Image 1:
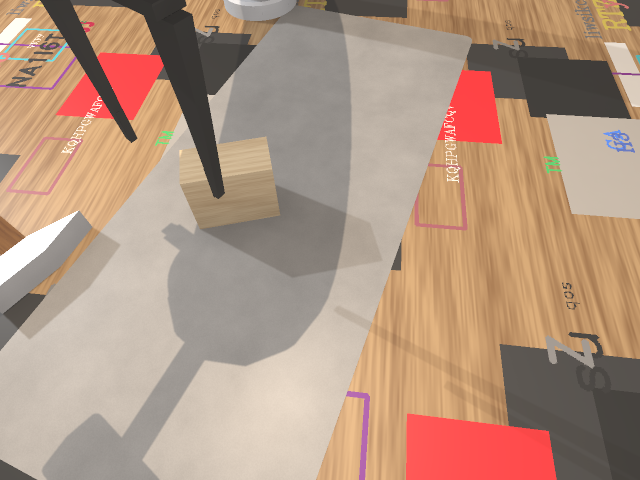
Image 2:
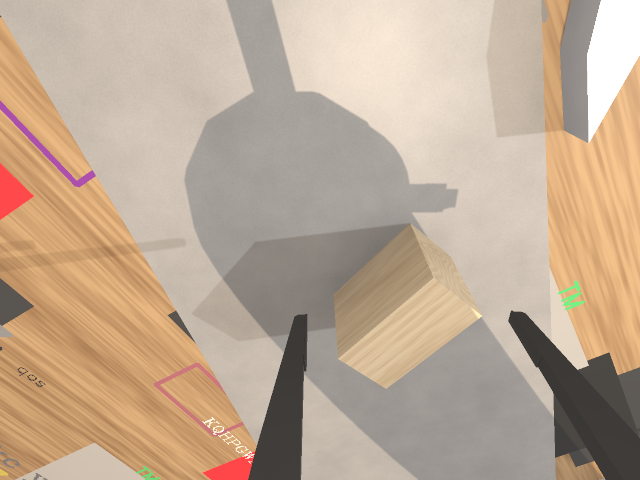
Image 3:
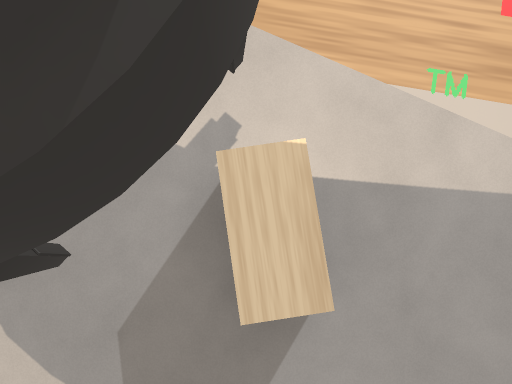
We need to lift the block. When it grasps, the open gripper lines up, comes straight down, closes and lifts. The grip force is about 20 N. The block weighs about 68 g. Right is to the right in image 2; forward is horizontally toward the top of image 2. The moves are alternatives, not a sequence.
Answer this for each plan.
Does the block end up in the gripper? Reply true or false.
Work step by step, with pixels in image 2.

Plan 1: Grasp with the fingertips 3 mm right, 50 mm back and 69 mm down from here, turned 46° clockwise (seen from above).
Open fingertips: [335, 267] and [420, 340]
Their height above the table: 19 mm
Way in: clear.
The fingers overlap it by 34 mm from their tips.
Width at the pads: 33 mm
Once gripped, the pads press on it head-on.
Weight: about 68 g
Center of mass: [398, 303], 11 mm horizontally from the middle of where it's gripped
The pads can hold that.
Answer: true

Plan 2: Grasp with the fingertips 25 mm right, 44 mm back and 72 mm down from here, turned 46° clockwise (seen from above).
Open fingertips: [377, 254] and [458, 328]
Their height above the table: 15 mm
Way in: clear.
The fingers overlap it by 37 mm from their tips.
Width at the pads: 33 mm
Once gripped, the pads press on it head-on.
Weight: about 68 g
Center of mass: [398, 303], 9 mm horizontally from the middle of where it's gripped
The pads can hold that.
Answer: true

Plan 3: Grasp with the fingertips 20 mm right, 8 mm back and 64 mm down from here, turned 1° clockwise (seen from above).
Open fingertips: [348, 246] and [493, 245]
Their height above the table: 23 mm
Way in: clear.
The fingers overlap it by 30 mm from their tips.
They meet a corner or a slope.
That's too steep for friction to hold.
Answer: false
